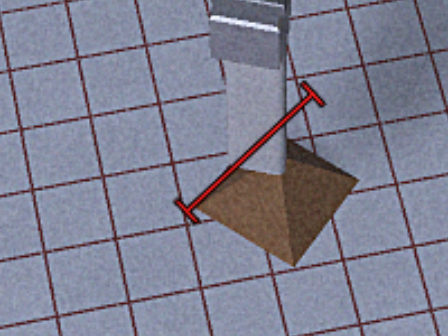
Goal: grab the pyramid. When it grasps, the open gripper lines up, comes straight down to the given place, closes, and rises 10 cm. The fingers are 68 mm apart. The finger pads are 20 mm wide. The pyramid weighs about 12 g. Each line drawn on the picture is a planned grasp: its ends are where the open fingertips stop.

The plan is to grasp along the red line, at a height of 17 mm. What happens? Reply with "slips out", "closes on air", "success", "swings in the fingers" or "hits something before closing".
slips out
